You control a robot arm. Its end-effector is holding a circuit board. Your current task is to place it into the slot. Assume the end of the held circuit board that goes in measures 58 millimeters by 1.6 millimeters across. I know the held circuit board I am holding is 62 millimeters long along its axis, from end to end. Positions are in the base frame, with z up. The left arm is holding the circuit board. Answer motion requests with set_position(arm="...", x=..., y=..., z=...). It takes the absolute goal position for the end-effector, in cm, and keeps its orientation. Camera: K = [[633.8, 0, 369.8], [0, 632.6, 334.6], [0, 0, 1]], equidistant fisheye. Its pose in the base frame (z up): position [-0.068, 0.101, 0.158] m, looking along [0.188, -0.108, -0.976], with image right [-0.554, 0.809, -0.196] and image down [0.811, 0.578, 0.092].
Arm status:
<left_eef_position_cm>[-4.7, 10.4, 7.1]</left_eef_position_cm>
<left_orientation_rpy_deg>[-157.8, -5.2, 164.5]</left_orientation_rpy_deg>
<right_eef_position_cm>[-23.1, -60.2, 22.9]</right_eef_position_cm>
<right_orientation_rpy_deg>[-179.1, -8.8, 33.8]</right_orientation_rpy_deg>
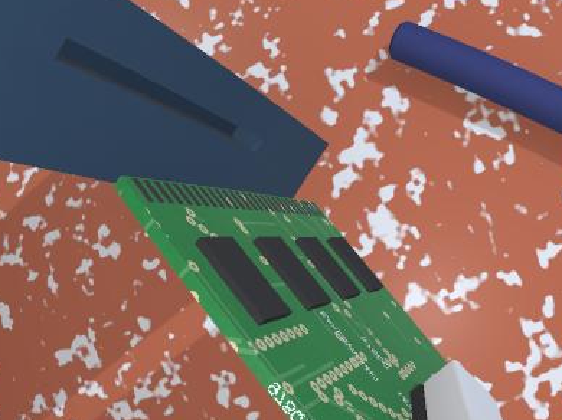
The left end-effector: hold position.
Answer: set_position(arm="left", x=-4.7, y=10.4, z=7.1)
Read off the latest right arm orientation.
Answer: [-179.1, -8.8, 33.8]
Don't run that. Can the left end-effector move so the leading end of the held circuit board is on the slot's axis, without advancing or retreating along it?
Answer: set_position(arm="left", x=-5.4, y=10.4, z=7.6)
